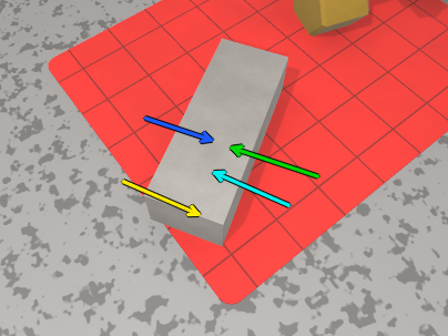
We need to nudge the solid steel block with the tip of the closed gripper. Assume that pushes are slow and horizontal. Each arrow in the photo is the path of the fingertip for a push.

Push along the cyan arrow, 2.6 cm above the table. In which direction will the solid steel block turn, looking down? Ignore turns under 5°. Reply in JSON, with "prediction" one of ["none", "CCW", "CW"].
{"prediction": "CW"}

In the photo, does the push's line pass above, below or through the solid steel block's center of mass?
Below it

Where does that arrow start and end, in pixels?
From (288, 205) to (214, 172)
